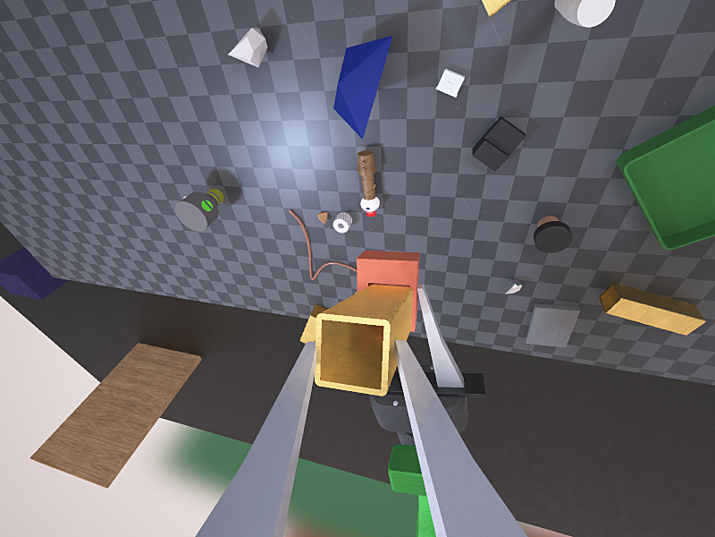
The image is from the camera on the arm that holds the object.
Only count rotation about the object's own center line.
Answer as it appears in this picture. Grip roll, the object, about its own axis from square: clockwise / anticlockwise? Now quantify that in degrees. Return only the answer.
clockwise, 3 deg
